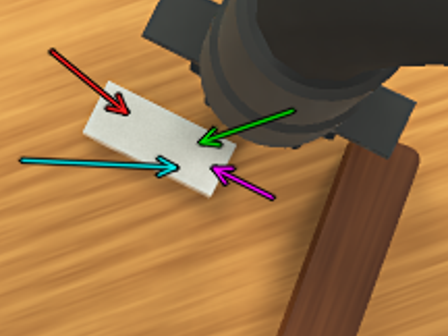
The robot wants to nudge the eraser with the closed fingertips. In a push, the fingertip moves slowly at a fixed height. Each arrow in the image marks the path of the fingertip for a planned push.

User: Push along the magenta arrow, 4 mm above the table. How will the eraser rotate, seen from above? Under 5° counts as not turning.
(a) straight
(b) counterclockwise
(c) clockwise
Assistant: a

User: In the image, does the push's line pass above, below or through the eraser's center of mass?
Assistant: Through it

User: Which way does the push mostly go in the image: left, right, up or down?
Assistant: left

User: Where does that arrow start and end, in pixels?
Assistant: From [272, 197] to [214, 168]
